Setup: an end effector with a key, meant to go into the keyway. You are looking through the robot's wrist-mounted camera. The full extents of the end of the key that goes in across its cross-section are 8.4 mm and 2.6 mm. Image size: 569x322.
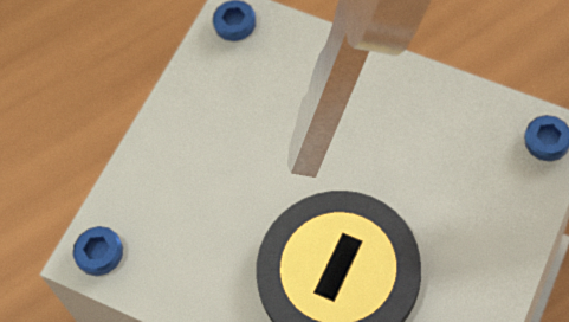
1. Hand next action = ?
Tilt the key's top 17.4° left and 5.4° closer to the camera, pivoting on its tip. Roll it 20.9° clockwise, as seen from its top. Move the key 2.4 mm right and 3.9 mm closer to the camera. Then push it straight in.
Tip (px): (300, 157)
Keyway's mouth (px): (338, 266)
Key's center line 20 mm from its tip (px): (345, 43)
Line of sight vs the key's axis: 35.0°
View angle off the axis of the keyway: 20.2°
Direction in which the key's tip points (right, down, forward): [-0.25, 0.62, 0.75]
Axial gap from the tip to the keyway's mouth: 24.1 mm
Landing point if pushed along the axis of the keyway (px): (314, 240)
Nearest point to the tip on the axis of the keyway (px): (327, 187)
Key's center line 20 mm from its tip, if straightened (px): (283, 64)
